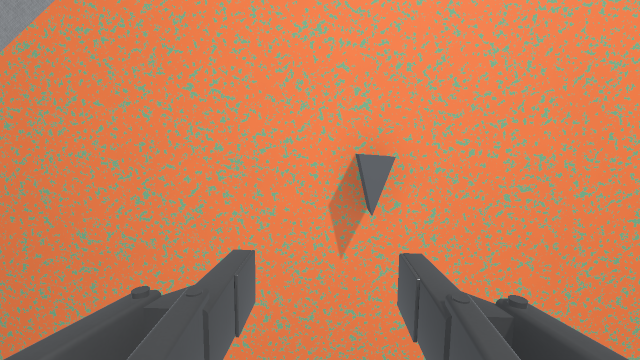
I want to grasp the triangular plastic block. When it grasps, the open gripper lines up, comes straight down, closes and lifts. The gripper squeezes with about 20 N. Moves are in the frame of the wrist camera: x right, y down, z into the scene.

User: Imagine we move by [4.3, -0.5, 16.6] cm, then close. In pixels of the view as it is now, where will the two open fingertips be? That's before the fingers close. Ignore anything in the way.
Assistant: [336, 216] and [397, 217]

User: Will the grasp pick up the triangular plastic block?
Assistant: Yes.

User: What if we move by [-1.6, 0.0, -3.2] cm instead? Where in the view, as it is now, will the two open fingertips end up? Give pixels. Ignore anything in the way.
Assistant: [184, 308] and [374, 313]

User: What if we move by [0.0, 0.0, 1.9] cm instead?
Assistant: [264, 263] and [387, 265]
